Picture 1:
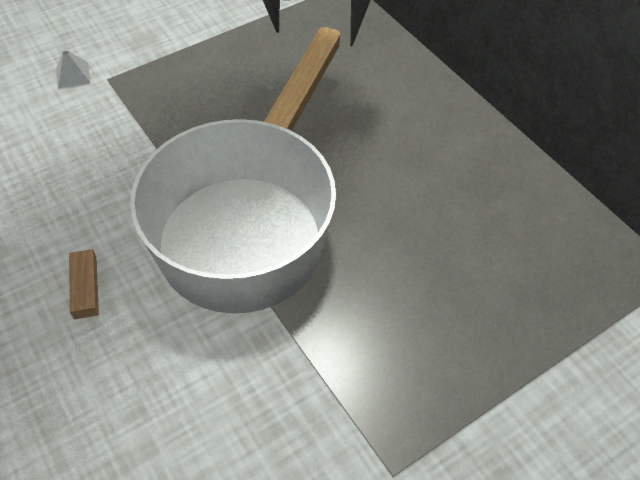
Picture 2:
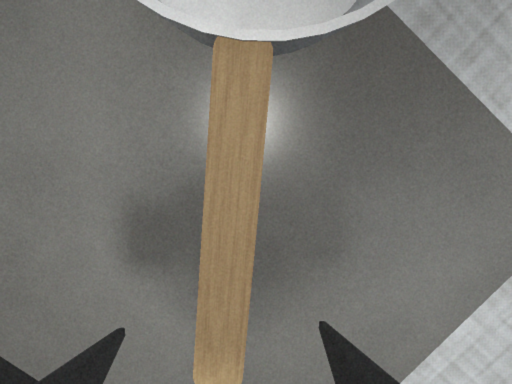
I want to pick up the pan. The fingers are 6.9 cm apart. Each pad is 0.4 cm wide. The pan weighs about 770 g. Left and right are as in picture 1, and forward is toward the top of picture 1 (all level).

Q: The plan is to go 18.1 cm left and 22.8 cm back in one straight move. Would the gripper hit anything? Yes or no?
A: No
